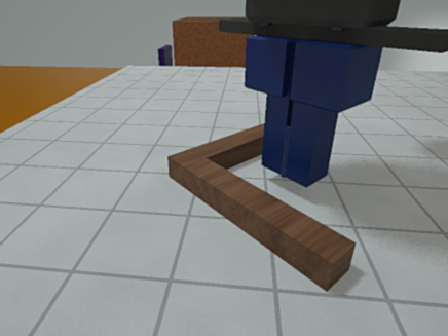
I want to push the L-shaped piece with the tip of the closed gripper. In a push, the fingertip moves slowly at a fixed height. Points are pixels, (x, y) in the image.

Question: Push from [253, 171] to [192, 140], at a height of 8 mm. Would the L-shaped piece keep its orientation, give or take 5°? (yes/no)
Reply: yes
